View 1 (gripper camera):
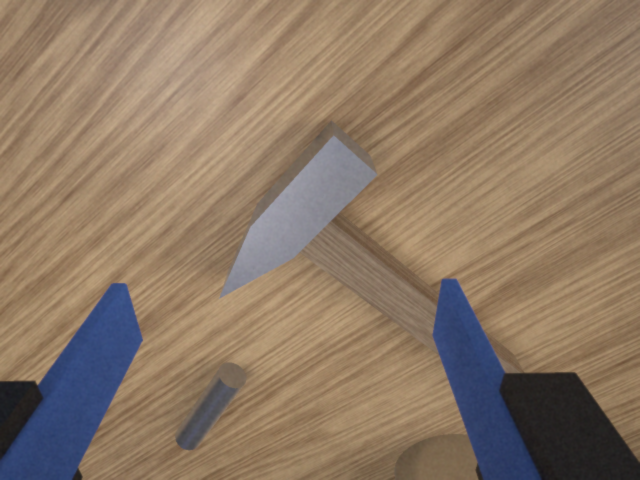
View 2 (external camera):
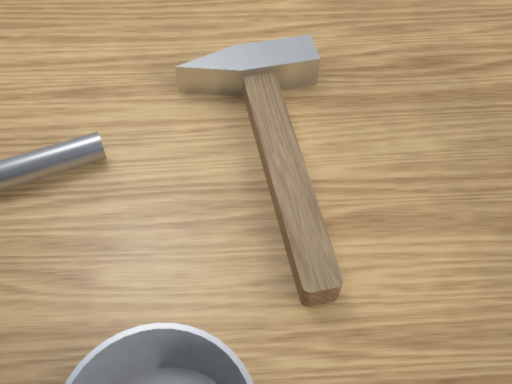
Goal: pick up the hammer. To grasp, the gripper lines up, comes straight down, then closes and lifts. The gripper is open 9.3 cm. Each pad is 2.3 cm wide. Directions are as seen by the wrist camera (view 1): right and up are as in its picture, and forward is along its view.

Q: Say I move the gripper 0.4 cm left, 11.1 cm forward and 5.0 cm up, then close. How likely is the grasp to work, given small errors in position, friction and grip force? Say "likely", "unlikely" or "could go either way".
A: could go either way
